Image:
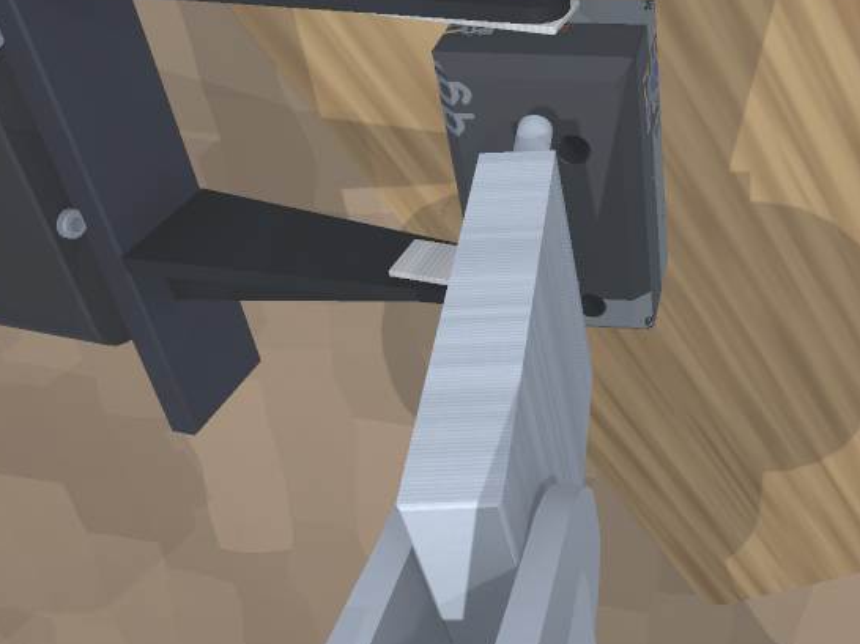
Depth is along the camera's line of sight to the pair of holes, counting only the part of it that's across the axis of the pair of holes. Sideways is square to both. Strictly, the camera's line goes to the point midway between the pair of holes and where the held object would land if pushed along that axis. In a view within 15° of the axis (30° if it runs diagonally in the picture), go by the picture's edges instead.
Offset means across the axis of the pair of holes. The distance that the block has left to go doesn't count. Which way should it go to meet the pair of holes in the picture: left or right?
Right
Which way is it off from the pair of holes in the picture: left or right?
Left
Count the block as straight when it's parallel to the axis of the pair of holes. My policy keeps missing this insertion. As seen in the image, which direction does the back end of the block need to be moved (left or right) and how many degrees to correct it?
Left, 7 degrees
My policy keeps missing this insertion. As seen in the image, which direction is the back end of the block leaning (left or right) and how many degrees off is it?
Right, 7 degrees
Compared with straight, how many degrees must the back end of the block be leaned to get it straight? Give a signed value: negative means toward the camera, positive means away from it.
-3°
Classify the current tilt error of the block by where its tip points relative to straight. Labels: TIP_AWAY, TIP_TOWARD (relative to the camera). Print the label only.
TIP_TOWARD
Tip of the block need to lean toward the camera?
No
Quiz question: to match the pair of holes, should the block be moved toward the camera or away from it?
Away from it
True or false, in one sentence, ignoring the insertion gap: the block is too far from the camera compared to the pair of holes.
False, it is not too far from the camera.
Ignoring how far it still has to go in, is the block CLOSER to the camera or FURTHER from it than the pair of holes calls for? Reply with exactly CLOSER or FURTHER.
CLOSER
